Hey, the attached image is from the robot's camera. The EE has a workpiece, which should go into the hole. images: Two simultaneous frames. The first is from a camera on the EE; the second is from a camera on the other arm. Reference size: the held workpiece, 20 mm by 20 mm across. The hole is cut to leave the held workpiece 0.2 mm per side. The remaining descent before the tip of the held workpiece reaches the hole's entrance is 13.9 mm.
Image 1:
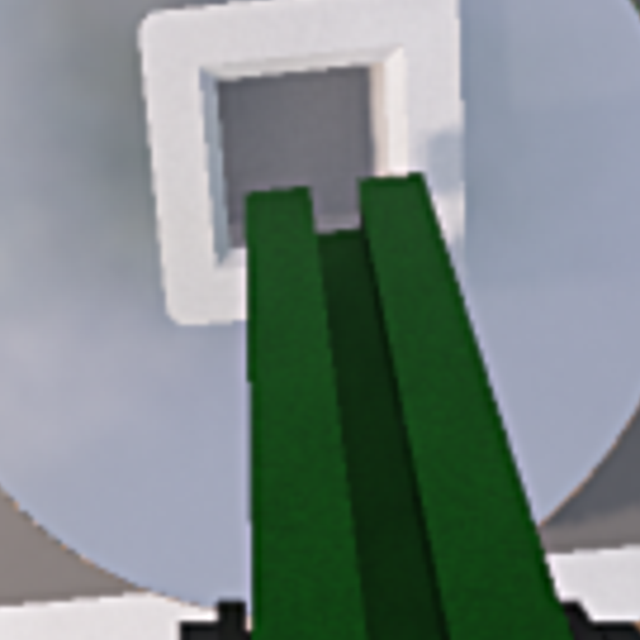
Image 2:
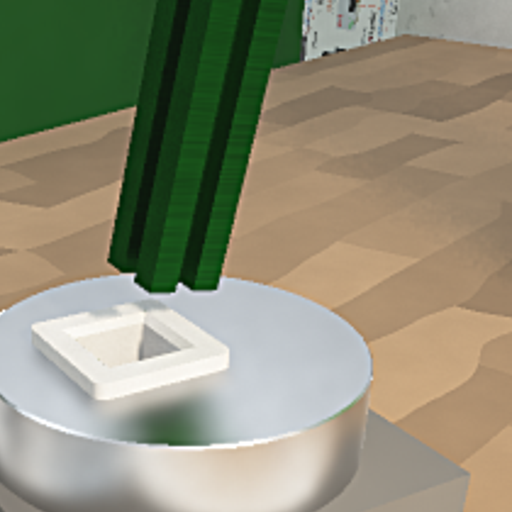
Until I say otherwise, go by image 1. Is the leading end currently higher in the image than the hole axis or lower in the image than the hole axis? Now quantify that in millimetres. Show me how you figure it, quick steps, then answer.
Leading end at [340, 266], hole at [307, 160]
Gap along the axis ≈ 13.9 mm
Pushed straight in, it lands at [327, 243]
Its miss has a component of 84.0 px down in the image
Scale that way ≈ 8.33 px/mm
Offset = 84.0 / 8.33 = 10.1 mm
So: Lower, 10.1 mm

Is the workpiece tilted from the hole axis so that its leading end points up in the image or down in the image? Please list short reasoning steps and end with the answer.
Leading end at [340, 266]
50 mm back along its center line: [372, 475]
If it were straight, that would be at [406, 384]
The difference has a component of 94.0 px down in the image
At about 11.07 px/mm, that's 94.0 / 11.07 = 8.5 mm
Its rear end leans asin(8.5 / 50) = 10° that way, so its leading end points up in the image
So: Up

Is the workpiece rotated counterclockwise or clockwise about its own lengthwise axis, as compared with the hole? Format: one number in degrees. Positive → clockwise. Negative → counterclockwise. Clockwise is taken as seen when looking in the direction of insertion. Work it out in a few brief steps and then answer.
Across its leading end, its midline runs from [253, 276] to [427, 256]
Matched to the hole, that would run from [253, 273] to [427, 259]
So it's rolled about 2° counterclockwise
So: -2

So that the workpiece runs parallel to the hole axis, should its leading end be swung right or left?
Left
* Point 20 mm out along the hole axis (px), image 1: [324, 185]
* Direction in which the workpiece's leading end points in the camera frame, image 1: [0.05, -0.52, 0.85]
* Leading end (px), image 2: [161, 276]
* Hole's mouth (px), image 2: [128, 338]
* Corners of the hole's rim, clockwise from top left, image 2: [73, 331], [143, 315], [185, 345], [112, 363]
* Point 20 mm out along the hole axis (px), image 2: [129, 262]
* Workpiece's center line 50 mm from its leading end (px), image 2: [206, 70]
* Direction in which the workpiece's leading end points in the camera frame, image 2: [-0.18, 0.87, 0.46]
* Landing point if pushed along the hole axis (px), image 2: [160, 327]
